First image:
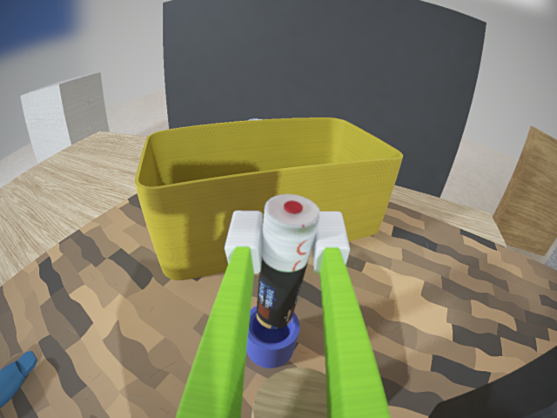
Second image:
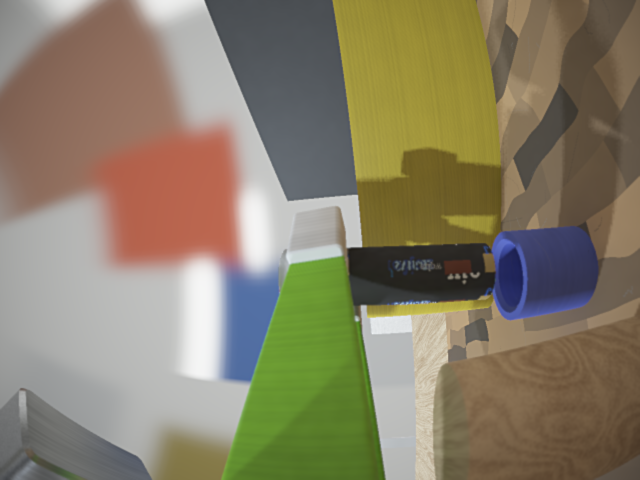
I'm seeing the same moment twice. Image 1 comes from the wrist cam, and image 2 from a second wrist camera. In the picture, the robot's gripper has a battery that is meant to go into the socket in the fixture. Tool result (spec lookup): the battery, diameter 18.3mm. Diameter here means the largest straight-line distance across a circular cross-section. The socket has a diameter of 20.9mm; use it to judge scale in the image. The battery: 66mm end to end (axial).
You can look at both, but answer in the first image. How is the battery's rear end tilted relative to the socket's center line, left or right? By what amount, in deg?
Right, 3 degrees
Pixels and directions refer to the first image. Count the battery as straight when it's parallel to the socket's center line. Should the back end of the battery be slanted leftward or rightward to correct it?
It should be slanted leftward.
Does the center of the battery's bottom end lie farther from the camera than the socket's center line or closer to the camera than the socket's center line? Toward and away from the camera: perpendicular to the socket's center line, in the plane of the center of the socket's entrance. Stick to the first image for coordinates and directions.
Farther
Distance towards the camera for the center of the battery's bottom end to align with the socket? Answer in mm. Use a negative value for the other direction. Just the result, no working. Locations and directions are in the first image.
2
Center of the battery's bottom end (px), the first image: x=274, y=313
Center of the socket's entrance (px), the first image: x=271, y=324
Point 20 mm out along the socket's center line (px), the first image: x=273, y=304
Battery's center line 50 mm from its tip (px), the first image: x=287, y=242
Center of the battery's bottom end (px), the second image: x=484, y=270
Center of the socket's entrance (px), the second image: x=506, y=275
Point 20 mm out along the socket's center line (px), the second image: x=450, y=281
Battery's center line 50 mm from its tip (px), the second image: x=331, y=276
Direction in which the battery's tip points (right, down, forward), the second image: [0.99, -0.03, -0.15]
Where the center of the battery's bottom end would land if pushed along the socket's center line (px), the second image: x=504, y=268
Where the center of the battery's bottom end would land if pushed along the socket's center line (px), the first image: x=273, y=320
